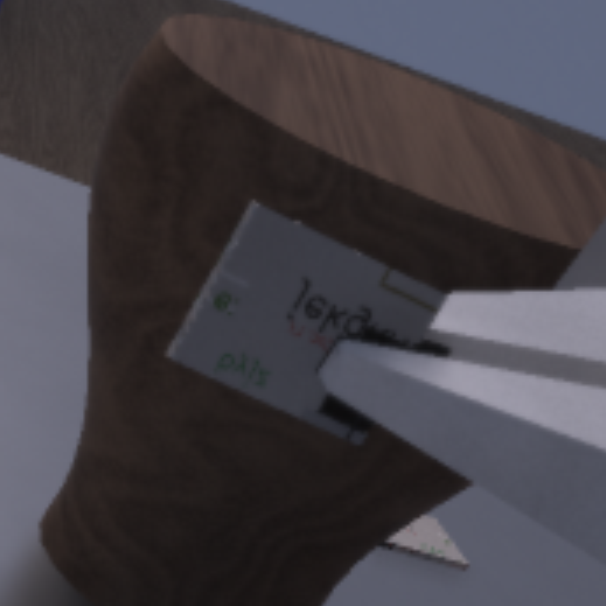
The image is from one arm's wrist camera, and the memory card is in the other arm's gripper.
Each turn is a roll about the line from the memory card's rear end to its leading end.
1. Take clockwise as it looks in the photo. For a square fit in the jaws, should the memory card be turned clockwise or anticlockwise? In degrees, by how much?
21.9 degrees clockwise
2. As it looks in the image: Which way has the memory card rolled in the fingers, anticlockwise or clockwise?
anticlockwise
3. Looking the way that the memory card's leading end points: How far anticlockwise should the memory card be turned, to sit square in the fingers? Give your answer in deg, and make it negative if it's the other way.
+21.9
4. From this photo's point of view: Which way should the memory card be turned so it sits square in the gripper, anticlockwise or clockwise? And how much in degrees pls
21.9 degrees clockwise
